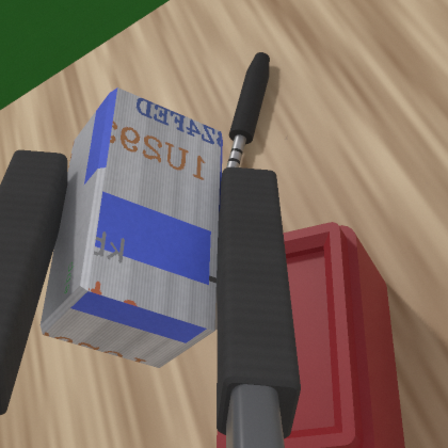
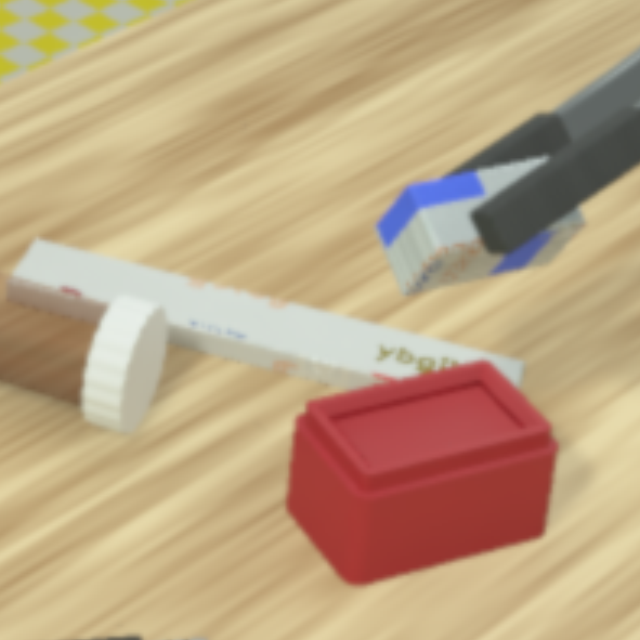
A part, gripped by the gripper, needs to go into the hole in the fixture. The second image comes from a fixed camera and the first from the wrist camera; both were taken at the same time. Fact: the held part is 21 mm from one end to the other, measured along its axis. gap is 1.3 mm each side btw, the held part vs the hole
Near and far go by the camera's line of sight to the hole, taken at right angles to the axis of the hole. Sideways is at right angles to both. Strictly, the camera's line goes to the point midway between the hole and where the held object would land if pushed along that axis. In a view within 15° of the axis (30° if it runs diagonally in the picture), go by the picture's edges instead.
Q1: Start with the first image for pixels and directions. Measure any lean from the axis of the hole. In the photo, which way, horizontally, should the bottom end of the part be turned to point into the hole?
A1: Left
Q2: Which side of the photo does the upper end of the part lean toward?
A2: The left.
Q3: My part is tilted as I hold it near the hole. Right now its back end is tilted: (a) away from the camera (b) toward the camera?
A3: a
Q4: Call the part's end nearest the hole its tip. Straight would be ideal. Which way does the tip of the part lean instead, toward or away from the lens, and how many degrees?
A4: Toward the lens, 20°
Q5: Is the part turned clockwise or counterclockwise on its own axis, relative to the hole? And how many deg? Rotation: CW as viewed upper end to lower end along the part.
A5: 0°
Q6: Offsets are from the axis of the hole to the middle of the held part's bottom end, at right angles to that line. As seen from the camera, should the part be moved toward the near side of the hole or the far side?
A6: far
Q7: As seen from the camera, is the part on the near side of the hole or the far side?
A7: near
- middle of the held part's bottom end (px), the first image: (196, 246)
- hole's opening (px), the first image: (280, 332)
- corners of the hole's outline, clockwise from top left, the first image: (240, 259), (320, 241), (331, 422), (237, 433)
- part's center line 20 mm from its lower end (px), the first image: (82, 205)
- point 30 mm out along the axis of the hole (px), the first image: (214, 259)
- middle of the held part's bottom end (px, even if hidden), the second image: (460, 247)
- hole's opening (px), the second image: (428, 414)
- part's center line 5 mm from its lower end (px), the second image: (469, 237)
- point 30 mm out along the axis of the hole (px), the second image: (443, 297)
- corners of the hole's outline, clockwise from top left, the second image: (329, 408), (481, 372), (528, 420), (372, 459)
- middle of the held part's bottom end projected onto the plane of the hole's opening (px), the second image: (439, 405)
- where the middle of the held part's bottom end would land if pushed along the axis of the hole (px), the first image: (290, 349)
